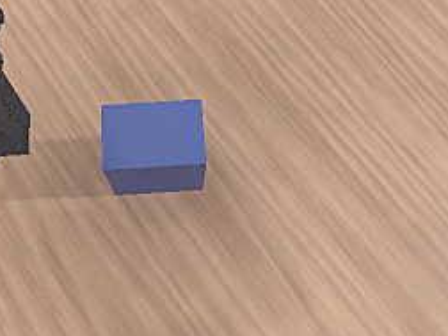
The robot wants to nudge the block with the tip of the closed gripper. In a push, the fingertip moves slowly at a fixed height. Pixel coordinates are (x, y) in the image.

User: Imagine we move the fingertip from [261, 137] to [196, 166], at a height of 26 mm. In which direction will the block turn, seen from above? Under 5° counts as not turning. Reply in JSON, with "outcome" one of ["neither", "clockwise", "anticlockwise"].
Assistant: {"outcome": "clockwise"}

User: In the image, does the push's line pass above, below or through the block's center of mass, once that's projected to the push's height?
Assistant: Below it

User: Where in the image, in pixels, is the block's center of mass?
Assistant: [155, 150]

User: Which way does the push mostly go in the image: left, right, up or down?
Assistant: left
